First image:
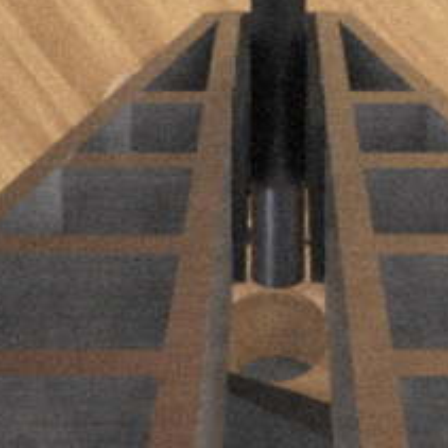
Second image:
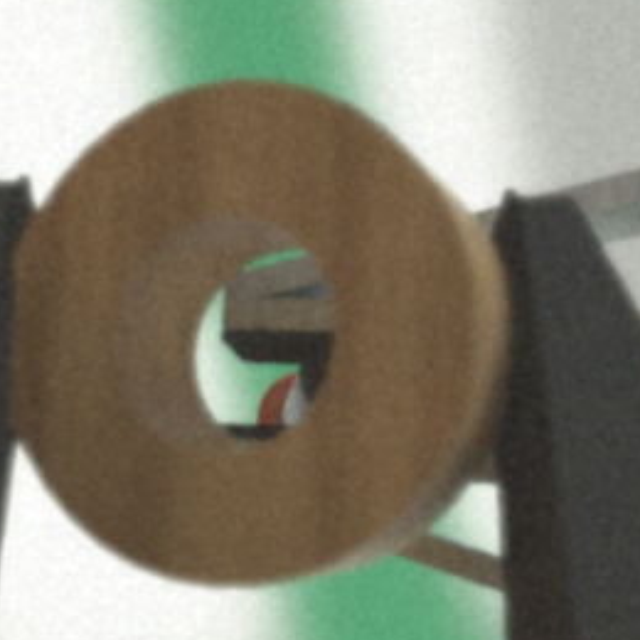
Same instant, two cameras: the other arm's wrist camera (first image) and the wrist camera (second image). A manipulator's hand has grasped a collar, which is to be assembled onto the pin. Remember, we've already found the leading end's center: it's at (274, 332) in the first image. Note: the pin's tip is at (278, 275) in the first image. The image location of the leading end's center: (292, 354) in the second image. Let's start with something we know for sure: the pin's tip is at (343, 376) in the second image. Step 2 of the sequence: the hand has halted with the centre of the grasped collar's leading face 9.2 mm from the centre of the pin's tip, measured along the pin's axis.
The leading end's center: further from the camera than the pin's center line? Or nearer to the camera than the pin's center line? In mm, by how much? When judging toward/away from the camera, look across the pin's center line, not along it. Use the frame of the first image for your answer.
3.9 mm further
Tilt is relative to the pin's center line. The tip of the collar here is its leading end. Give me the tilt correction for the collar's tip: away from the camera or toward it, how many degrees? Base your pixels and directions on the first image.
Away from the camera, 21°
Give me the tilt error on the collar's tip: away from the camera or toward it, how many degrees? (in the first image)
Toward the camera, 21°
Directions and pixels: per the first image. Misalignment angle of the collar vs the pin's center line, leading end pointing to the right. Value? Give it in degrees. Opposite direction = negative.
-1
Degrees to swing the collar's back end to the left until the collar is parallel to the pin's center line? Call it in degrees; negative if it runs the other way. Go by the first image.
1
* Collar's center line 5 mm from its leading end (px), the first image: (274, 361)
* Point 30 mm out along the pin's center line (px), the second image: (385, 326)
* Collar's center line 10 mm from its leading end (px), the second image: (235, 338)
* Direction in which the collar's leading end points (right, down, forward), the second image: [0.39, 0.02, 0.92]
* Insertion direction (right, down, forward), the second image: [0.04, 0.02, 1.00]
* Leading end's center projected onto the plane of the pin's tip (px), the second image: (288, 367)
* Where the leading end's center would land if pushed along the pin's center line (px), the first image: (274, 258)
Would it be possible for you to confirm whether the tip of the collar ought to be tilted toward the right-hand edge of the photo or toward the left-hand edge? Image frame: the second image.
It ought to be tilted toward the left-hand edge.
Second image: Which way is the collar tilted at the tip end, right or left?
Right
